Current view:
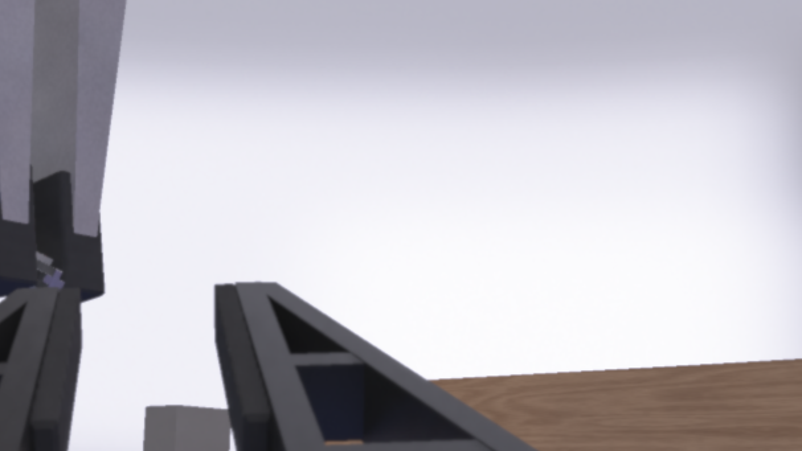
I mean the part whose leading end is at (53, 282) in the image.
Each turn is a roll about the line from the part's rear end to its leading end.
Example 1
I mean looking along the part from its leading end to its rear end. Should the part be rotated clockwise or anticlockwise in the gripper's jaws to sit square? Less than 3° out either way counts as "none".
Anticlockwise
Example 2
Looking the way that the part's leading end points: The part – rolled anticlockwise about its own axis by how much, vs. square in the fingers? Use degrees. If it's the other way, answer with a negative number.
+12
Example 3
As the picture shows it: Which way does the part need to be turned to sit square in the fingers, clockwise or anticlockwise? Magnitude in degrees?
Anticlockwise, 12°
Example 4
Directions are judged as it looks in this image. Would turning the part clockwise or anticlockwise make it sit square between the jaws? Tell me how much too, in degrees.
Anticlockwise, 12°
